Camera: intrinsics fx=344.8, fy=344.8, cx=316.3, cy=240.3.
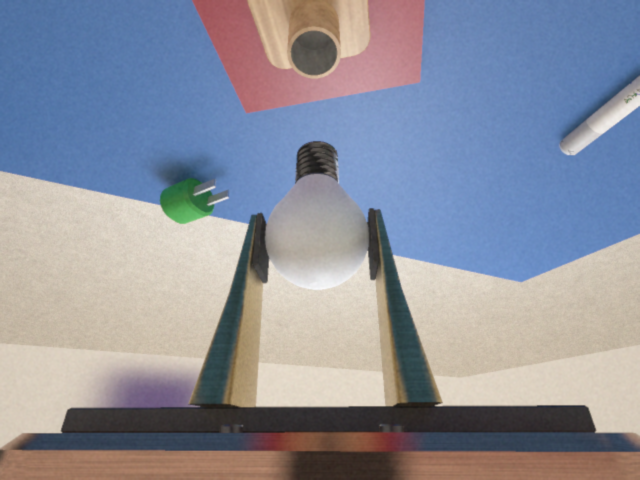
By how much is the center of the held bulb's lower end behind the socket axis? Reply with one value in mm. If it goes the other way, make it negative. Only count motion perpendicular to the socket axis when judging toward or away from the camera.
25
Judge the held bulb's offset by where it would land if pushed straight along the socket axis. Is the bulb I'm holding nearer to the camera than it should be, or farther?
It's farther than it should be.
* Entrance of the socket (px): (314, 54)
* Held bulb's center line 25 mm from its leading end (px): (317, 206)
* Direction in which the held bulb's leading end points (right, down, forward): [0.00, -0.87, 0.49]
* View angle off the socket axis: 32 degrees
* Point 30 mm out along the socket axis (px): (313, 108)
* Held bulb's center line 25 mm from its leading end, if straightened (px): (317, 206)
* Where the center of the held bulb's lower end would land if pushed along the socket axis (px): (317, 109)
